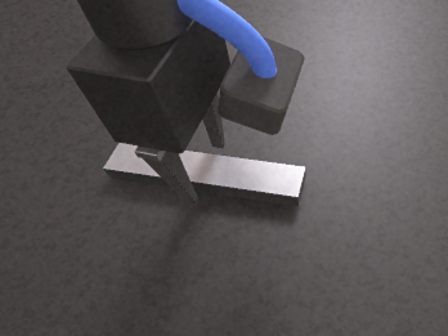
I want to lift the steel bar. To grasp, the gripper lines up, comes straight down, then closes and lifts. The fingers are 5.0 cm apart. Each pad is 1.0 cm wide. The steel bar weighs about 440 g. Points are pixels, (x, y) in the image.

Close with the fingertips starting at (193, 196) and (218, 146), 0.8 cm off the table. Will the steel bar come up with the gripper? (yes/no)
yes
